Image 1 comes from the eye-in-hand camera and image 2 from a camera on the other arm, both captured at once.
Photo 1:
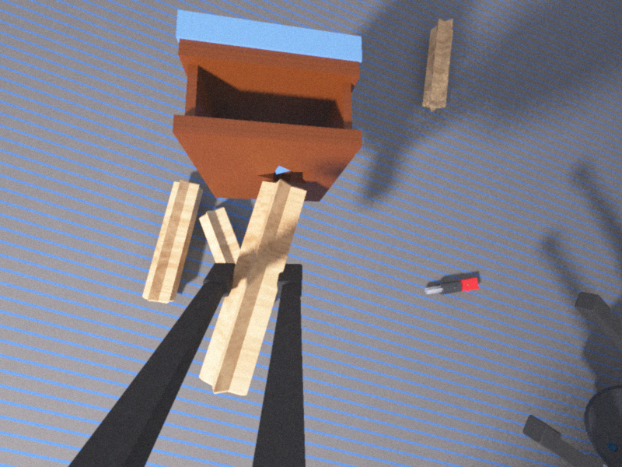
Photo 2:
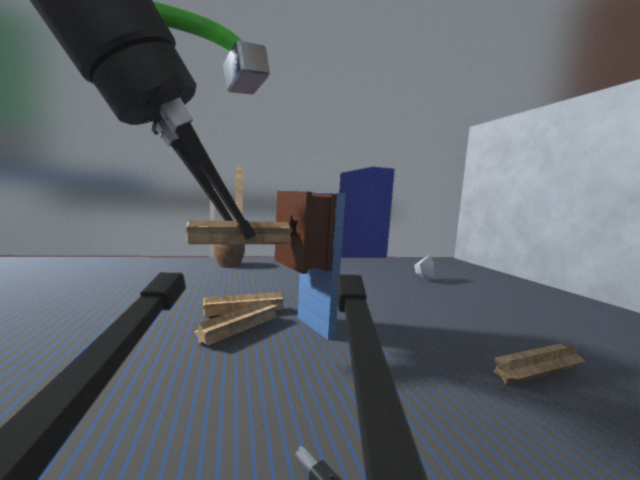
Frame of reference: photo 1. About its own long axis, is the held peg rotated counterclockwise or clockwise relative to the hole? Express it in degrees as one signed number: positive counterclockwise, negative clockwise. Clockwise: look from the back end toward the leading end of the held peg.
0
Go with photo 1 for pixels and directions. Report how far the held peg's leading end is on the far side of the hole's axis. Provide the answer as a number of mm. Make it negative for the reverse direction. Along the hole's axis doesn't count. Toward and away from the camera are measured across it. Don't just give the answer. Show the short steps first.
Photo 1: leading end at (286, 186), hole at (286, 177)
Photo 2: leading end at (289, 233), hole at (292, 227)
Let g be the gap along the axis, d the offset away from photo 1's camera, and s the offset to the right in photo 1
s ≈ 0.0 mm
In photo 1 it looks 4.4 mm out along the axis: 0.94 g + 0.34 d = 4.4
In photo 2 it looks 5.7 mm across the axis (down is positive): 1.0 d + 0.04 s = 5.7
Solving: g = 2.6 mm, d = 5.7 mm
So: 5.7
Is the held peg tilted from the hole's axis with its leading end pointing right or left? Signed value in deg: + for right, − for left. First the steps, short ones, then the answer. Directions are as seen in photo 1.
Leading end at (286, 186)
50 mm back along its center line: (253, 295)
If it were straight, that would be at (285, 299)
The difference has a component of 32.4 px left
At about 2.36 px/mm, that's 32.4 / 2.36 = 13.7 mm
Its back end leans asin(13.7 / 50) = 16° that way, so its leading end points right
So: 16
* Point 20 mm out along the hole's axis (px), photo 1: (286, 222)
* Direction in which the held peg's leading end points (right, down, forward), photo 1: [0.27, -0.95, 0.17]
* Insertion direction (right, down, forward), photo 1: [0.00, -0.99, 0.14]
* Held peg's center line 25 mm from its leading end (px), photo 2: (262, 233)
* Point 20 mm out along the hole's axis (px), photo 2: (272, 227)
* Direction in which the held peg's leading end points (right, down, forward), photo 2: [0.96, 0.00, 0.29]
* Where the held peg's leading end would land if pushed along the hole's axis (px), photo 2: (292, 233)
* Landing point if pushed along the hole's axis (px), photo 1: (286, 181)
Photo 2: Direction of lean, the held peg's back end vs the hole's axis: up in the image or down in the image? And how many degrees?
Up, 1°
